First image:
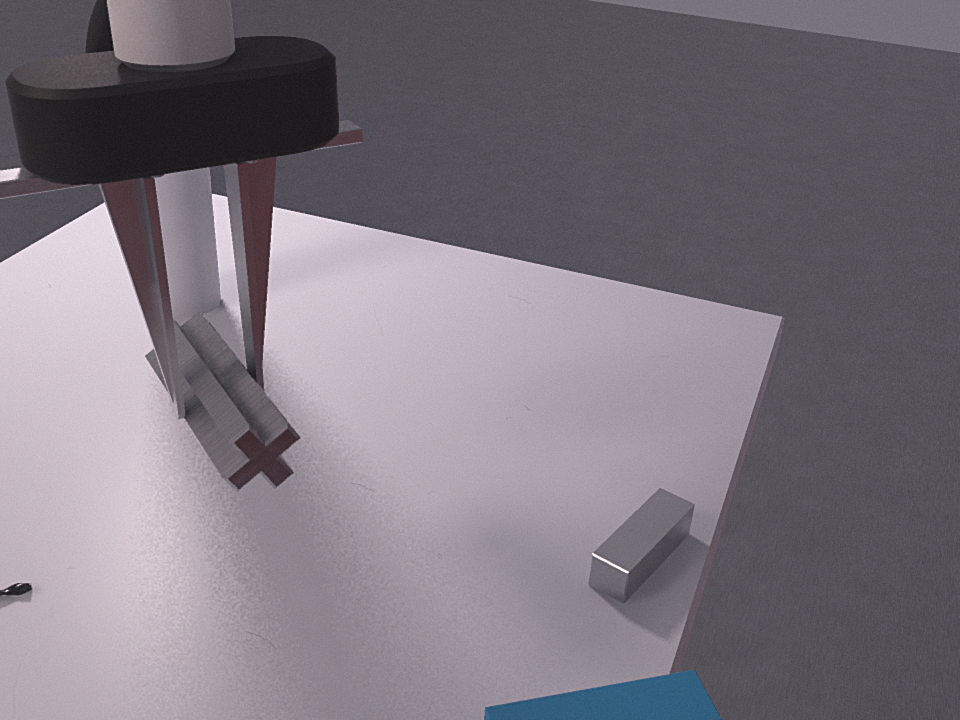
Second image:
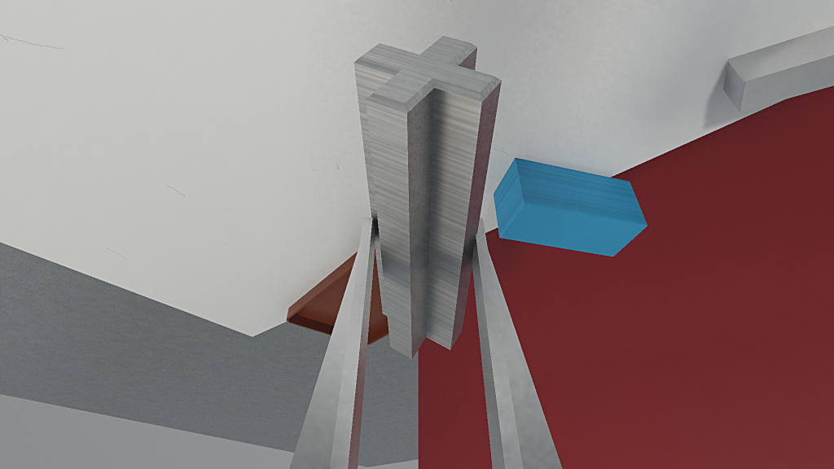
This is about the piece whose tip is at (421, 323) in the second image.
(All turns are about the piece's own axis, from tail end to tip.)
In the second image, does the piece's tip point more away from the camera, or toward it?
away

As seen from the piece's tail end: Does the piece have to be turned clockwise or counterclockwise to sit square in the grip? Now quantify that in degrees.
31° counterclockwise
